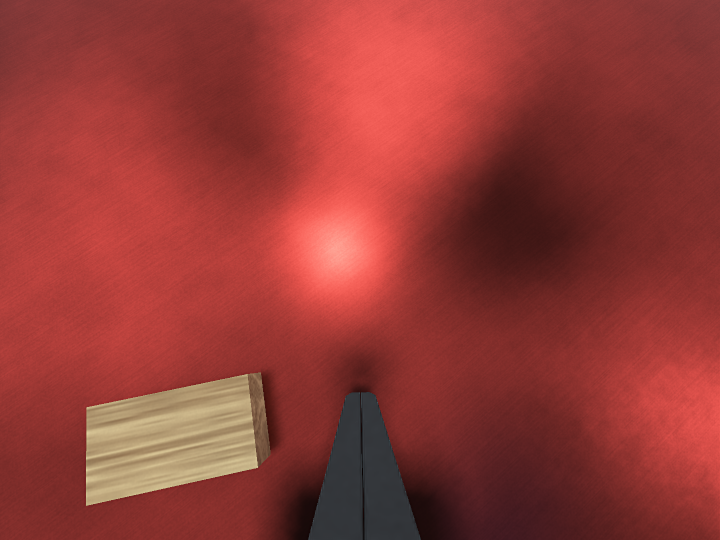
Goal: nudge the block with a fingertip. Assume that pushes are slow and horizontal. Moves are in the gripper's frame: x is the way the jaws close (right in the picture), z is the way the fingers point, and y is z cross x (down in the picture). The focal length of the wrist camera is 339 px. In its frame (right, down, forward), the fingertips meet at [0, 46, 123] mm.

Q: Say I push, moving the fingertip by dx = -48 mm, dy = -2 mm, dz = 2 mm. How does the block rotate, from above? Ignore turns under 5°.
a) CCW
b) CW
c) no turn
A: a

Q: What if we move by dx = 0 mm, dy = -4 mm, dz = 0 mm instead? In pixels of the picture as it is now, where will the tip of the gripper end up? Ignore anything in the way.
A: [360, 389]
